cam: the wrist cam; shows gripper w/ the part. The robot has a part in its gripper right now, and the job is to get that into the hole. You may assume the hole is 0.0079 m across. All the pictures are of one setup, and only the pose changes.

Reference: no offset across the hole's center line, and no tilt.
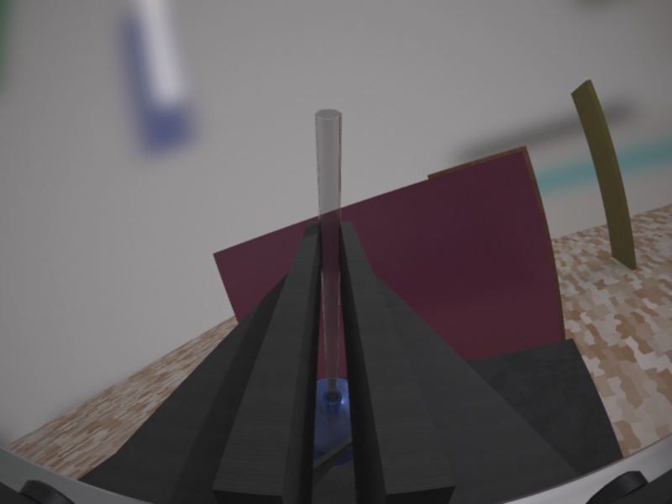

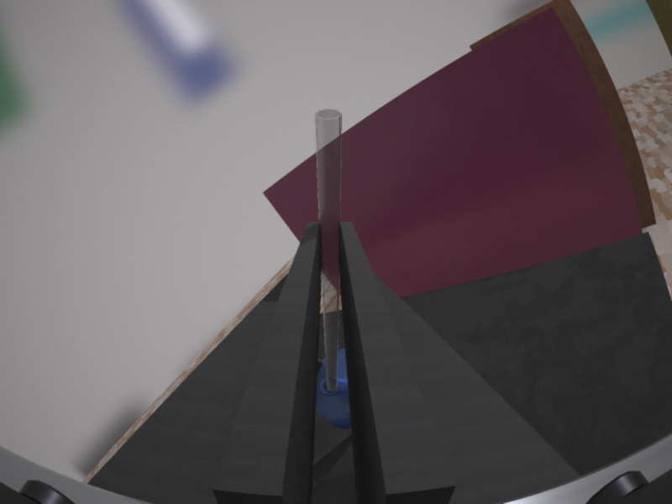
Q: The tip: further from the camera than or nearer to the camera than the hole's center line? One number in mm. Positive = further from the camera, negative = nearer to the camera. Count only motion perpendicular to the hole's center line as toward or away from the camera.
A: -3.2
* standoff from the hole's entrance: 2.5 mm

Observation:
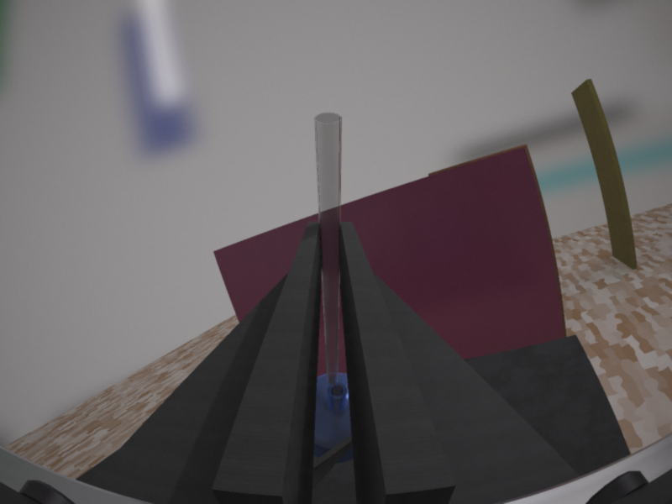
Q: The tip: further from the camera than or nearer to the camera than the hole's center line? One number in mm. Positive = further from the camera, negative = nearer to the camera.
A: 3.0
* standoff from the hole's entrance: 10.8 mm
